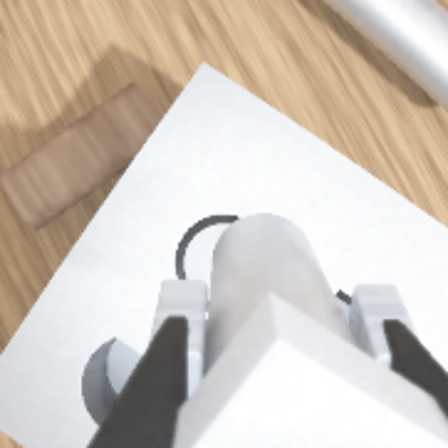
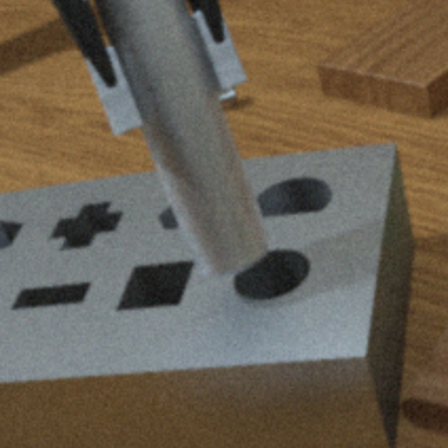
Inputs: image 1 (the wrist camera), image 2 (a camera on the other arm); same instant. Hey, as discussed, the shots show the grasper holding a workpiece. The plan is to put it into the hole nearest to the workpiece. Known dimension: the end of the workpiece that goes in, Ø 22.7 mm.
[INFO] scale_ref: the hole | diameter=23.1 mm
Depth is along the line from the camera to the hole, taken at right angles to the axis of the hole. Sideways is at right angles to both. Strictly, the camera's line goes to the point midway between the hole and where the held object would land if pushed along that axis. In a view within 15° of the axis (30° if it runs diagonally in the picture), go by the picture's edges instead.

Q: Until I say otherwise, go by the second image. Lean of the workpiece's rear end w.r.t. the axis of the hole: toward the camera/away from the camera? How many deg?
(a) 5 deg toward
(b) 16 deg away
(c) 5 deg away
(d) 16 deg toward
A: b
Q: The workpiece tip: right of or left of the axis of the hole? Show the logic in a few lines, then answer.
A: Tip at (236, 261), hole at (271, 273)
Gap along the axis ≈ 9.5 mm
Pushed straight in, it lands at (245, 287)
Its miss has a component of 29.3 px left
Scale that way ≈ 3.44 px/mm
Offset = 29.3 / 3.44 = 8.5 mm
Answer: left
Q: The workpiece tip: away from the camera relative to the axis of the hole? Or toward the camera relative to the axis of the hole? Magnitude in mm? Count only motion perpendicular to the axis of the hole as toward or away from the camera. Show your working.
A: Tip at (236, 261), hole at (271, 273)
Gap along the axis ≈ 9.5 mm
Pushed straight in, it lands at (245, 287)
Its miss has a component of 4.8 px toward the camera
Scale that way ≈ 2.04 px/mm
Offset = 4.8 / 2.04 = 2.4 mm
Answer: 2.4 mm toward
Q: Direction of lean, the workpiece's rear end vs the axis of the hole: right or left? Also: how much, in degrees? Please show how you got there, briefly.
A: Tip at (236, 261)
50 mm back along its center line: (174, 97)
If it were straight, that would be at (188, 108)
The difference has a component of 12.1 px left
At about 3.83 px/mm, that's 12.1 / 3.83 = 3.2 mm
Its rear end leans asin(3.2 / 50) = 4° that way, so its tip points right
Answer: 4 deg left
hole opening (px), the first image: (223, 262)
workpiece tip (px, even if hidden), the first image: (262, 260)
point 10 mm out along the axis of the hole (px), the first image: (223, 262)
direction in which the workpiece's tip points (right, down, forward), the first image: [0.01, -0.19, 0.98]
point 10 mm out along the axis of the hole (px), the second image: (263, 246)
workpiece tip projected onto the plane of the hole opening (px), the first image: (260, 261)
